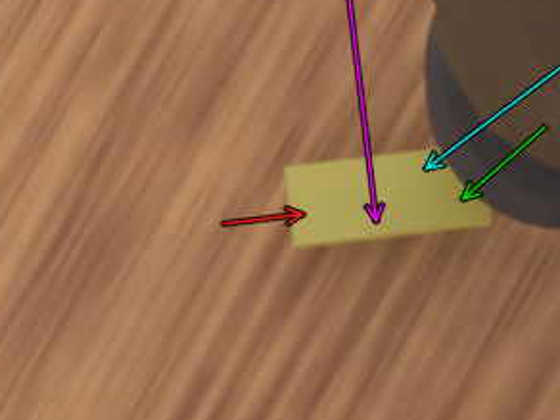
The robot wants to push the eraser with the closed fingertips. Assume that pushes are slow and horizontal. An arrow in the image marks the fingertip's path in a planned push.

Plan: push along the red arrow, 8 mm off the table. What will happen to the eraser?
It slides along with almost no turn.
